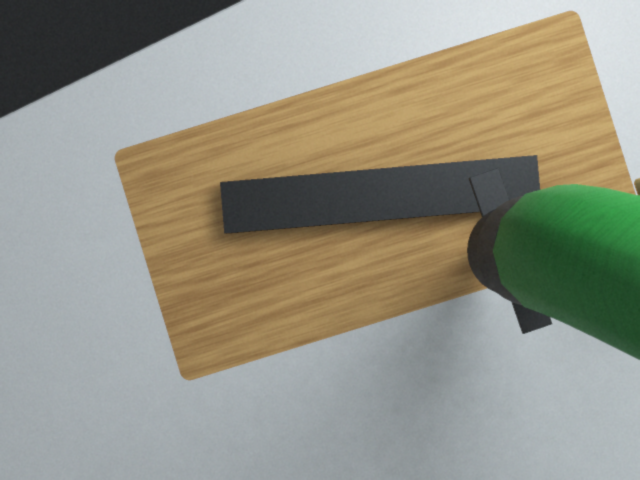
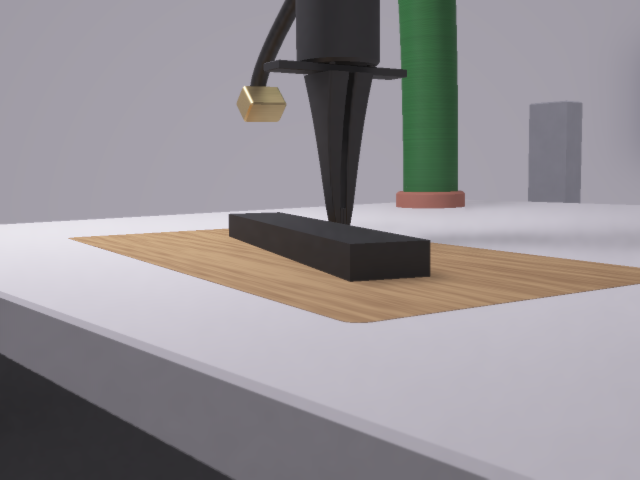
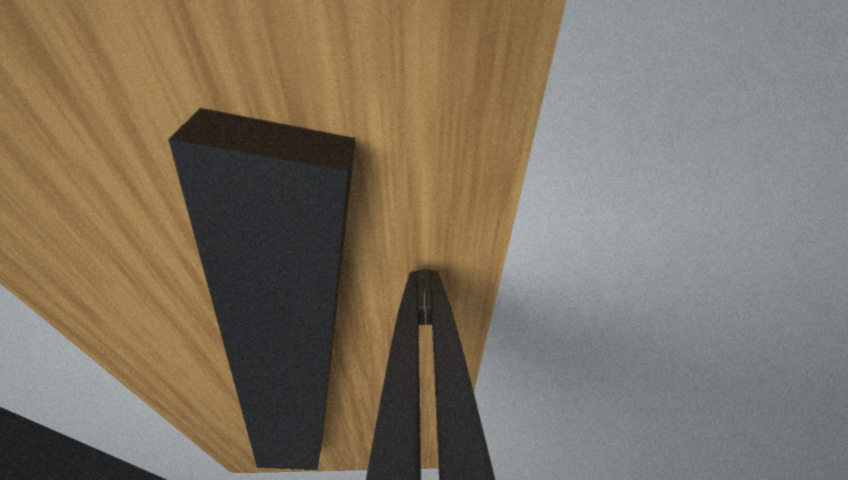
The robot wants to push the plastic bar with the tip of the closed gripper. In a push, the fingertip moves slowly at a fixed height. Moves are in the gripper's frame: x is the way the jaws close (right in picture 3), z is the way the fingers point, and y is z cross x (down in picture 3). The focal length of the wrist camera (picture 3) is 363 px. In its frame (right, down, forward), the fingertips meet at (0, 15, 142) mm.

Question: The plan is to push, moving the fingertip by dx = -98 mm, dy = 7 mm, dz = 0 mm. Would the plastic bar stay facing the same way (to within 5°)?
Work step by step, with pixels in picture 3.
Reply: The push goes from (424, 278) to (180, 296).
In picture 3, it goes mostly left.
The center of mass is at (285, 371). Projected to the push's height, it's at (287, 364).
The push's line passes above the center of mass.
Pushing left, above the center of mass, turns it counterclockwise.
Answer: No
